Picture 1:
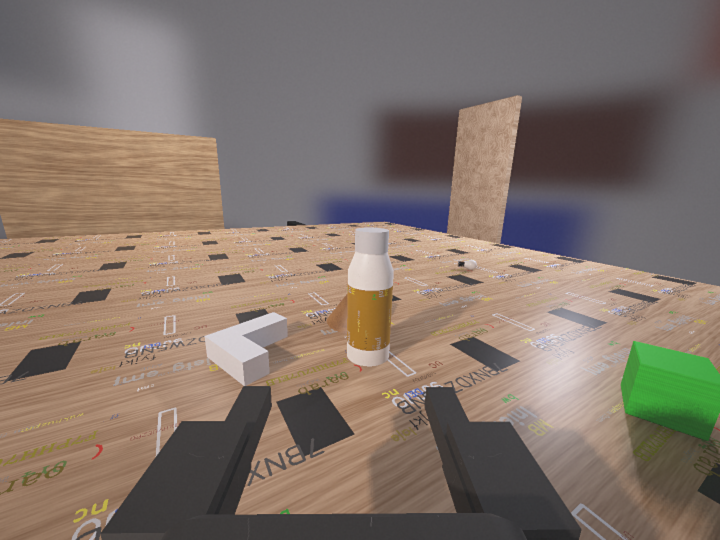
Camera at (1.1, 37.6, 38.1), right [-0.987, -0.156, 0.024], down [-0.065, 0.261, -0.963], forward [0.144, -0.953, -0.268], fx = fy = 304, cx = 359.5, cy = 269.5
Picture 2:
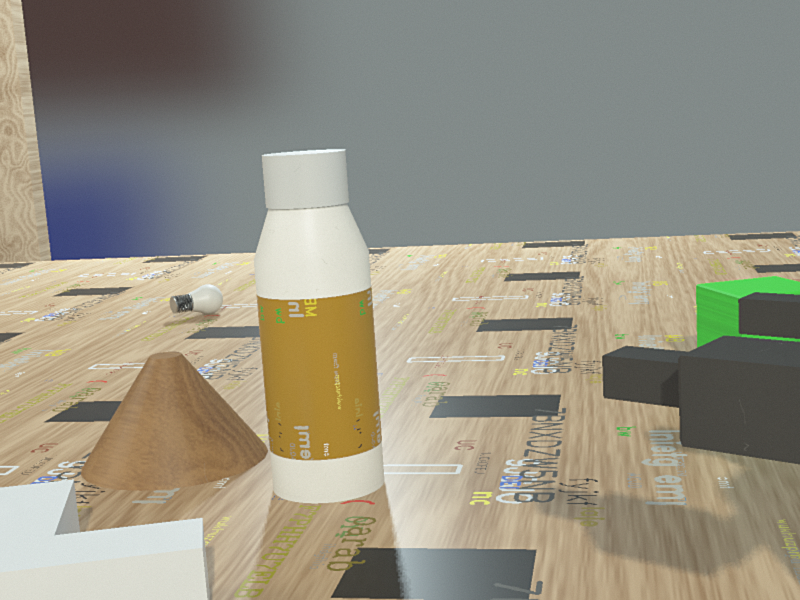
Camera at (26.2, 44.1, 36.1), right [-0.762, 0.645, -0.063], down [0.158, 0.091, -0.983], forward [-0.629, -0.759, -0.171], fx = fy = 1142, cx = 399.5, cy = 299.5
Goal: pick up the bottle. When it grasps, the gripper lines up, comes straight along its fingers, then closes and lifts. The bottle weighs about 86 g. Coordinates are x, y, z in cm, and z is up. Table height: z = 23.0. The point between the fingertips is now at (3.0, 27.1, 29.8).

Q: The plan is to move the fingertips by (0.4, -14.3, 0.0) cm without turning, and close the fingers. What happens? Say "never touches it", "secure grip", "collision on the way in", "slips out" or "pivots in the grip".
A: secure grip
